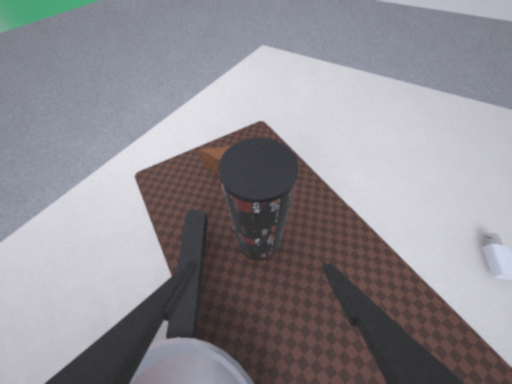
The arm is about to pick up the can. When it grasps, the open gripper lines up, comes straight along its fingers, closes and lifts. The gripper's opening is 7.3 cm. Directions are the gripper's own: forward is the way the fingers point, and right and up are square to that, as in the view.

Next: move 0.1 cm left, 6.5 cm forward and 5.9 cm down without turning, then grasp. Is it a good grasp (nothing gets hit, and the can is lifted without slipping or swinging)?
No
